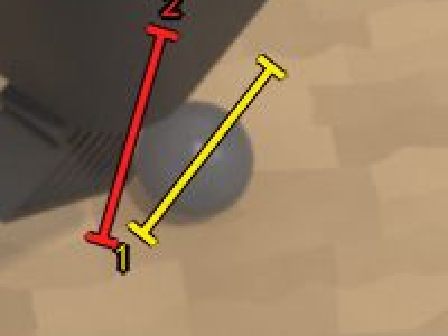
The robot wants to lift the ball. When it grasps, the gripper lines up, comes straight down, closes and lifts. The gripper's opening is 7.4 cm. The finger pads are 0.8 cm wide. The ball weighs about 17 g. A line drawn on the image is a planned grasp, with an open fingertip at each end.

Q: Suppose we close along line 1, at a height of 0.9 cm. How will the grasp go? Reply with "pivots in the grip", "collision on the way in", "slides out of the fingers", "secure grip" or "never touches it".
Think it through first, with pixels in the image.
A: Open fingertips: (142, 233) and (271, 67)
Way in: clear.
The fingers overlap it by 2.9 cm from their tips.
Width at the pads: 3.7 cm
Once gripped, the pads press on it head-on.
Weight: about 17 g
Center of mass: (194, 160), 0.1 cm horizontally from the middle of where it's gripped
The pads can hold that.
Answer: secure grip
